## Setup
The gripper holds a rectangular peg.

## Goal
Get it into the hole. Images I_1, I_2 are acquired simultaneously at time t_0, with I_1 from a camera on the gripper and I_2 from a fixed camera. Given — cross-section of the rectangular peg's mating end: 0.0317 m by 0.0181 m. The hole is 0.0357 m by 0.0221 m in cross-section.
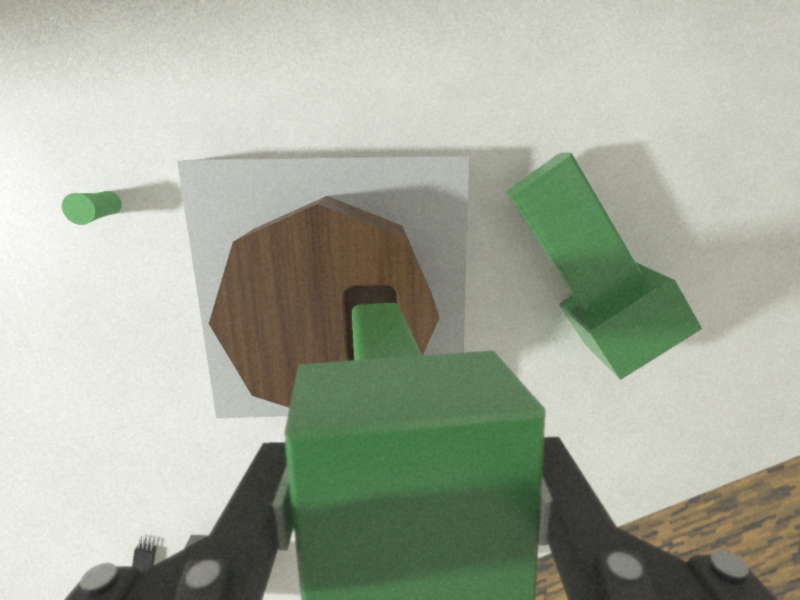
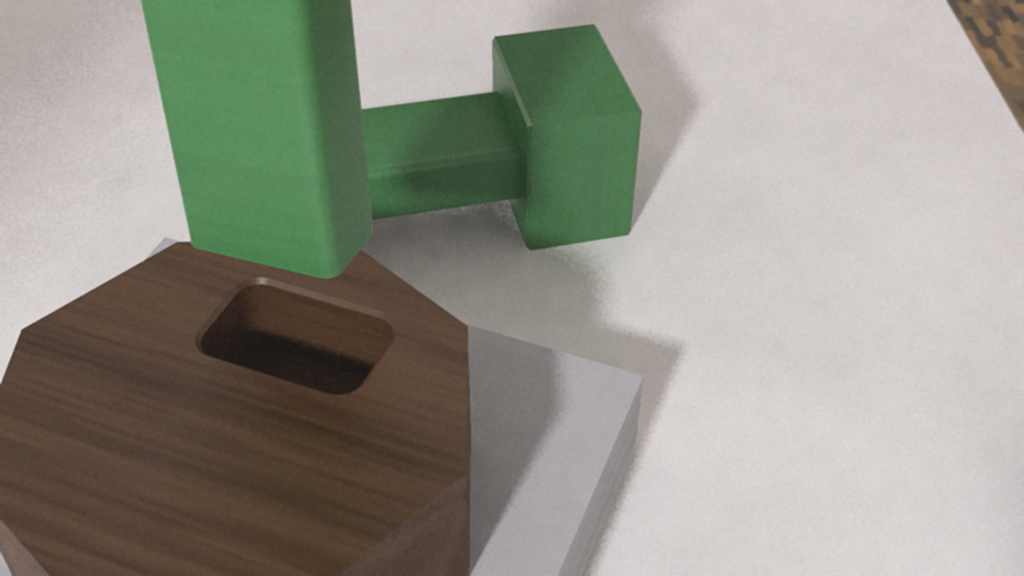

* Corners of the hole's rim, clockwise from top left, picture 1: (343, 286), (397, 285), (398, 364), (347, 365)
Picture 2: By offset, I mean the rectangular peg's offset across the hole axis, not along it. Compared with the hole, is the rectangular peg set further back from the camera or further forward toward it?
Further back
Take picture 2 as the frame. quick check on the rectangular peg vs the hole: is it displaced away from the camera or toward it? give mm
away from the camera, 3 mm
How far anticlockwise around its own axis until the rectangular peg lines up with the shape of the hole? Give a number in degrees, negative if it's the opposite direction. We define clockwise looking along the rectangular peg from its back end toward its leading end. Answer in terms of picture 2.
0
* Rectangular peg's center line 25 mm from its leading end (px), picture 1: (383, 368)
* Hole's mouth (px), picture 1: (371, 326)
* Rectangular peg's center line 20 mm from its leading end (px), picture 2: (268, 145)
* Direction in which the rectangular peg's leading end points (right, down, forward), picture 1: [-0.14, -0.25, 0.96]
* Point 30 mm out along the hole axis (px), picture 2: (277, 220)
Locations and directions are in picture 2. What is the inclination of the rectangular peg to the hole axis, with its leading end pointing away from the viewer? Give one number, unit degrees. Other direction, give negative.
-6
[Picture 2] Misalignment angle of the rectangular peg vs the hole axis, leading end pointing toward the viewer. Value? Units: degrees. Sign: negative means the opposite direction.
6
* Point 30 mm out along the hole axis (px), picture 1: (369, 355)
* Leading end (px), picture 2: (282, 236)
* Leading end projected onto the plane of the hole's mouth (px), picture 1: (378, 323)
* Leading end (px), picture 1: (377, 343)
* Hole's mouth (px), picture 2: (296, 333)
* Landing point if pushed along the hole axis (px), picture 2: (296, 322)
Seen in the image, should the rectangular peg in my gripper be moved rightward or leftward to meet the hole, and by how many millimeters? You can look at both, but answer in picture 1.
Leftward, 3 mm
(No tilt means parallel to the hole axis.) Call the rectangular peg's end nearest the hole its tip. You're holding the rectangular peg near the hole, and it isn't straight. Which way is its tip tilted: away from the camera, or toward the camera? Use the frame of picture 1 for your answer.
away
